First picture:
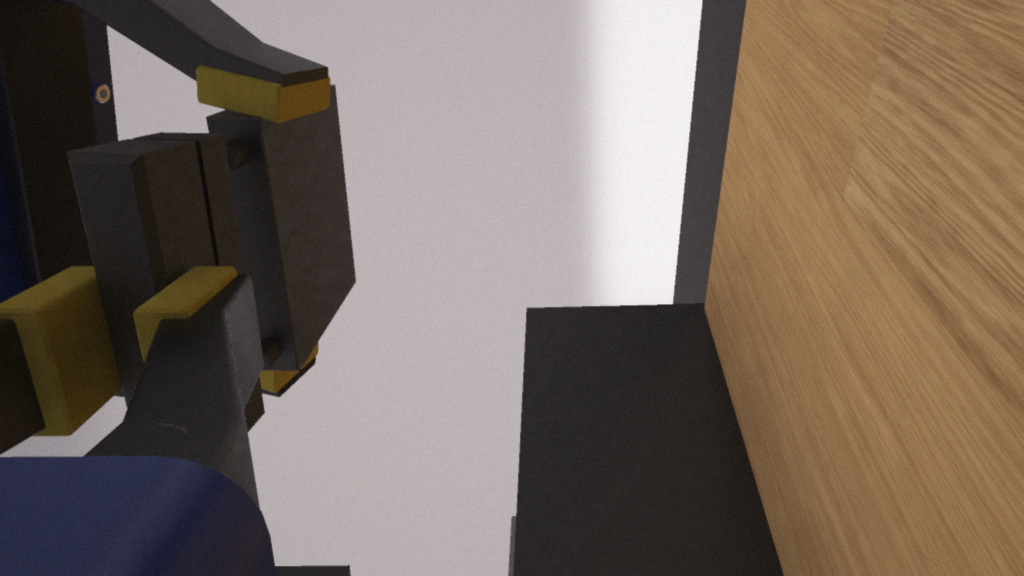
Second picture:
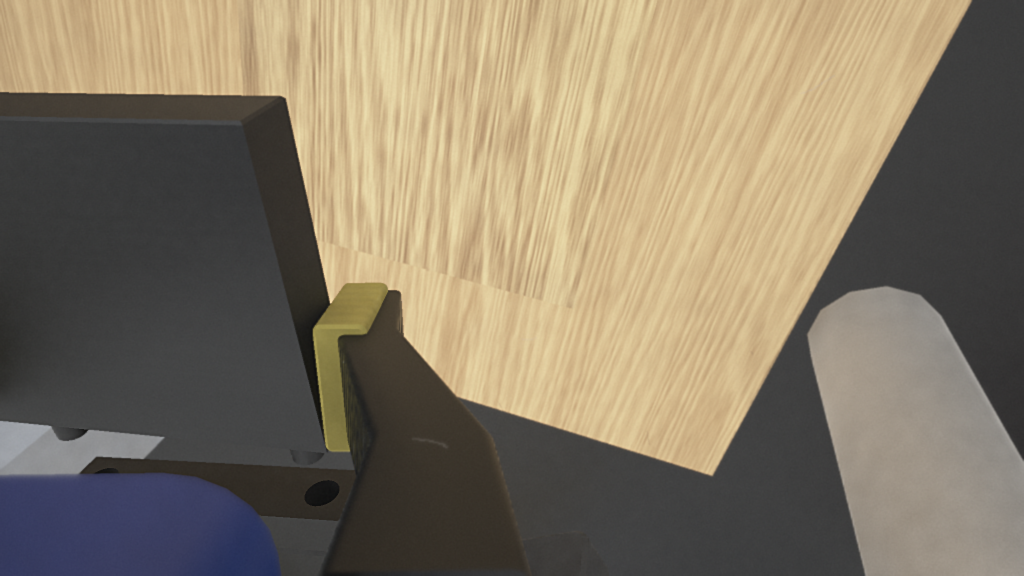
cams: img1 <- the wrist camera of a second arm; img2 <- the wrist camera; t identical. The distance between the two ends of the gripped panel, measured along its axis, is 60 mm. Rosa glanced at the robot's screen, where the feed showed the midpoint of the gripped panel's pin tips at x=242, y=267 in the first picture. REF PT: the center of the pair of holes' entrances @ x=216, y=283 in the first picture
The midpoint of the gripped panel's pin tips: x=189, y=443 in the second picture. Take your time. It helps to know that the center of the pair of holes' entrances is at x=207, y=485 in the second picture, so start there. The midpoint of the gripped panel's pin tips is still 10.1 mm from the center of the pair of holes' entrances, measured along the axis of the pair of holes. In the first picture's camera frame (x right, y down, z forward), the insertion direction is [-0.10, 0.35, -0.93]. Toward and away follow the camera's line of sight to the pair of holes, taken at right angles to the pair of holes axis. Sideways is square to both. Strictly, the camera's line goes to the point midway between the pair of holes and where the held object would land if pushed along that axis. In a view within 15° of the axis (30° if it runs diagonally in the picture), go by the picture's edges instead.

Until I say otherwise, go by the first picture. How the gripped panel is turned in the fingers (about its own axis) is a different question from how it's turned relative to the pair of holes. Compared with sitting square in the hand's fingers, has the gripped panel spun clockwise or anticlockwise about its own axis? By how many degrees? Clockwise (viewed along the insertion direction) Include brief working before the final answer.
Across its leading end, its midline runs from x=220, y=146 to x=261, y=371
Square in the fingers, that would run from x=242, y=148 to x=242, y=369
So it's rolled about 10° clockwise
Answer: Clockwise, 10°
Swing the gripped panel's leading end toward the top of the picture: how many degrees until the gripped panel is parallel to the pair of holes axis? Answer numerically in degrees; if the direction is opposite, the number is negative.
5
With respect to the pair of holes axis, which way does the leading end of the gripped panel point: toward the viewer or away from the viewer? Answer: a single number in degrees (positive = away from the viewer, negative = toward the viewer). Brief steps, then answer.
Leading end at x=242, y=267
50 mm back along its center line: x=317, y=198
If it were straight, that would be at x=329, y=210
The difference has a component of 2.9 px away from the viewer
At about 3.27 px/mm, that's 2.9 / 3.27 = 0.9 mm
Its rear end leans asin(0.9 / 50) = 1° that way, so its leading end points toward the viewer
Answer: -1
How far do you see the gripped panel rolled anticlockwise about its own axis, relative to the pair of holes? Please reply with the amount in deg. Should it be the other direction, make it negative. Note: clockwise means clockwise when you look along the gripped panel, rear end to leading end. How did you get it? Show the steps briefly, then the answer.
Across its leading end, its midline runs from x=220, y=146 to x=261, y=371
Matched to the pair of holes, that would run from x=220, y=146 to x=261, y=371
So it's rolled about 0°
Answer: 0
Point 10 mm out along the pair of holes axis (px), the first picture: x=242, y=266
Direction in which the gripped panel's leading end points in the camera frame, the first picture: [-0.04, 0.41, -0.91]
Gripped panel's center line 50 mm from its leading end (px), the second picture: x=79, y=178
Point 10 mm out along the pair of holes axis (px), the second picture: x=190, y=444
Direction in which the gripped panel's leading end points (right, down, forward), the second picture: [0.03, 0.85, 0.53]
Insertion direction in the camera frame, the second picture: [0.09, 0.88, 0.47]
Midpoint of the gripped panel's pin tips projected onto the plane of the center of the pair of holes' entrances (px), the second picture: x=206, y=485
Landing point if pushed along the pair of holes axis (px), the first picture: x=217, y=284
